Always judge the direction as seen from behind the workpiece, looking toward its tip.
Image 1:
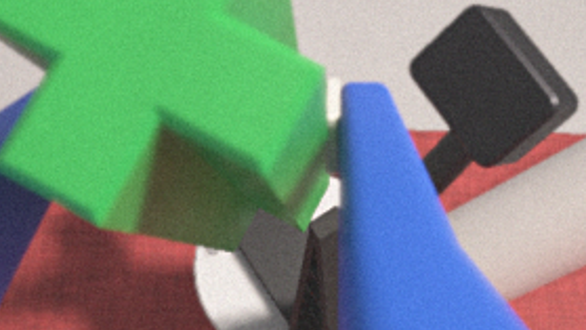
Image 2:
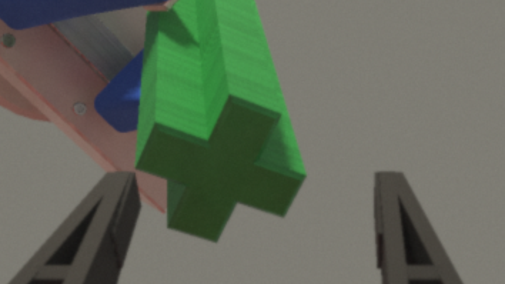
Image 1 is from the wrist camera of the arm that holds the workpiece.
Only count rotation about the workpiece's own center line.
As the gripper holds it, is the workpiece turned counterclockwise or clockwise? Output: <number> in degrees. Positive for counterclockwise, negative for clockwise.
-28

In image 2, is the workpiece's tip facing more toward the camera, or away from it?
Toward
